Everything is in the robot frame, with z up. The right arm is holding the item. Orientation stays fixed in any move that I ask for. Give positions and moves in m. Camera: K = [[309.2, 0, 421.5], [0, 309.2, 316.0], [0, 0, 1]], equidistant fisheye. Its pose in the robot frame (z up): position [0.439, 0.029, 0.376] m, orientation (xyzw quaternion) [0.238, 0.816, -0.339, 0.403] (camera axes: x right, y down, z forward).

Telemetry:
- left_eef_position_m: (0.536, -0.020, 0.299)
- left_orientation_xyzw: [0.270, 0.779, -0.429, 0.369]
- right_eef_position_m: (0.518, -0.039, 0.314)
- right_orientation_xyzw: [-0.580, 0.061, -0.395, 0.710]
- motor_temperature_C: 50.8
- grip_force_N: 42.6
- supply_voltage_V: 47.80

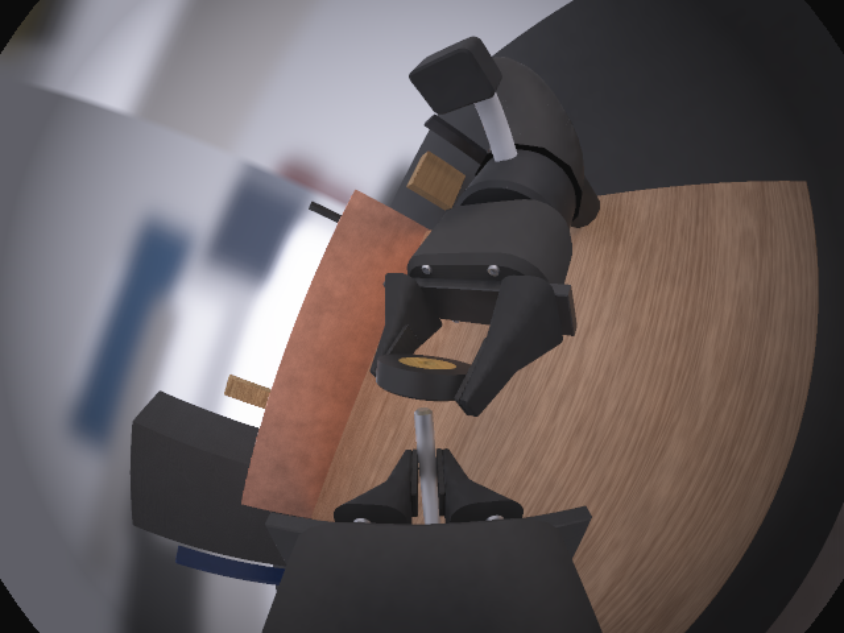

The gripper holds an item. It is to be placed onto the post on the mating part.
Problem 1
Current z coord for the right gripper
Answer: 0.314 m
